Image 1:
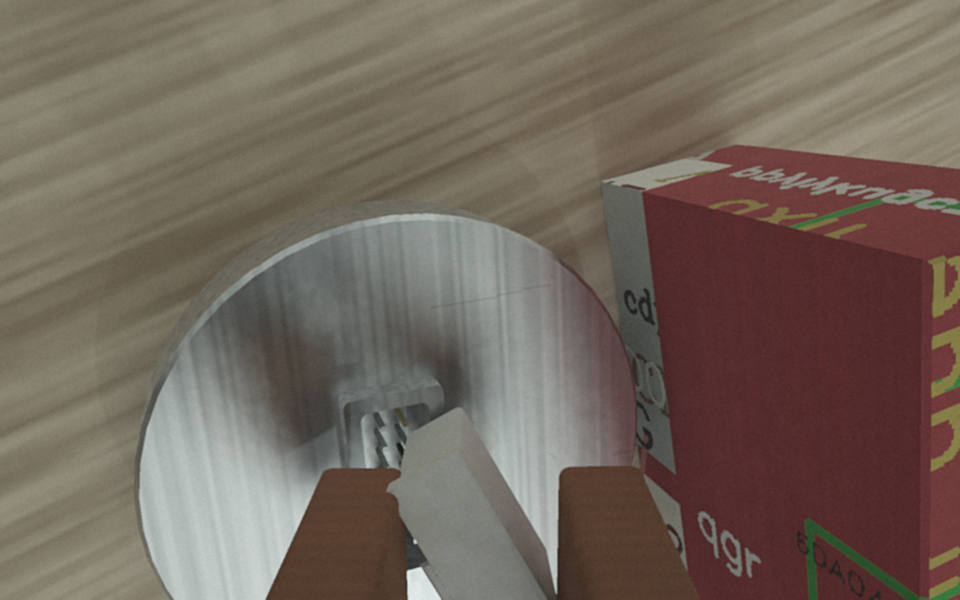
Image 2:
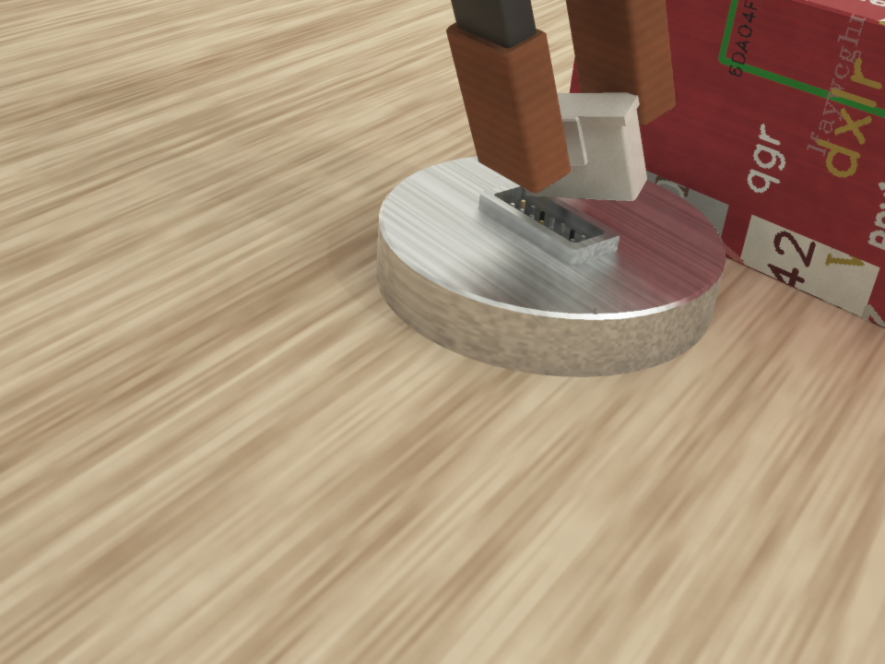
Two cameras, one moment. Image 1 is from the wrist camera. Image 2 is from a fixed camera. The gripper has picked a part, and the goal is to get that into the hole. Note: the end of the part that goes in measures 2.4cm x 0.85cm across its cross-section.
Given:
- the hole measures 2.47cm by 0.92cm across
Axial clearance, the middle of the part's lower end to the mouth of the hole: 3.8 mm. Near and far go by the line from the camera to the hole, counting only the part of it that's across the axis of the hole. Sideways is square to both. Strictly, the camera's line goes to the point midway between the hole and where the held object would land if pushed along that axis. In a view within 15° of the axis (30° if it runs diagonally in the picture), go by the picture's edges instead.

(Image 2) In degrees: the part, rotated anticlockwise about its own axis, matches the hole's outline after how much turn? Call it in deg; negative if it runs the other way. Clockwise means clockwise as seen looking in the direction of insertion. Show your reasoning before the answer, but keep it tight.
Across its leading end, its midline runs from (532, 185) to (641, 190)
Matched to the hole, that would run from (546, 172) to (628, 204)
So it's rolled about 25° anticlockwise
Final answer: -25
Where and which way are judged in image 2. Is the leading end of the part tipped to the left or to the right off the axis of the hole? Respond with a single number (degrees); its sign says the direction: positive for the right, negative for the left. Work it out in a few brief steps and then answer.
Leading end at (585, 187)
10 mm back along its center line: (577, 145)
If it were straight, that would be at (593, 142)
The difference has a component of 15.2 px to the left
At about 5.03 px/mm, that's 15.2 / 5.03 = 3.0 mm
Its tail end leans asin(3.0 / 10) = 17° that way, so its leading end points to the right
Final answer: +17
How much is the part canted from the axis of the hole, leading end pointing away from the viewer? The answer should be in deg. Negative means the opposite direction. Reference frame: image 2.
+8
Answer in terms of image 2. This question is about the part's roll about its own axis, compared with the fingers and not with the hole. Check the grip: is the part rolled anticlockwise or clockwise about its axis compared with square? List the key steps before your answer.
Across its leading end, its midline runs from (532, 185) to (641, 190)
Square in the fingers, that would run from (549, 170) to (625, 206)
So it's rolled about 29° anticlockwise
Final answer: anticlockwise
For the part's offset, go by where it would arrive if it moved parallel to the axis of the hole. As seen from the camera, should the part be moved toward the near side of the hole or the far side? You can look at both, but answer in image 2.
near
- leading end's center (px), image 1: (477, 494)
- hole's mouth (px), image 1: (403, 492)
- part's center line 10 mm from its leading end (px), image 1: (479, 529)
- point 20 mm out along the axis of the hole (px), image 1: (447, 580)
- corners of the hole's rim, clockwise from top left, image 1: (360, 415), (429, 401), (442, 561), (378, 578)
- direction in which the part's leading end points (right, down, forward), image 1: [-0.02, -0.16, 0.99]
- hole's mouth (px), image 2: (548, 213)
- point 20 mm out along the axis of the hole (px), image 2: (562, 119)
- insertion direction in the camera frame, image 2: [-0.08, 0.84, 0.54]
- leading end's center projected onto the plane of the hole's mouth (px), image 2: (583, 204)
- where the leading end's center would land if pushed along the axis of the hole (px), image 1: (468, 481)
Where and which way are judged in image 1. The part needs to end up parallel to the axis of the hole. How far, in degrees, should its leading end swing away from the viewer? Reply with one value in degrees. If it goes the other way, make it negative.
-14
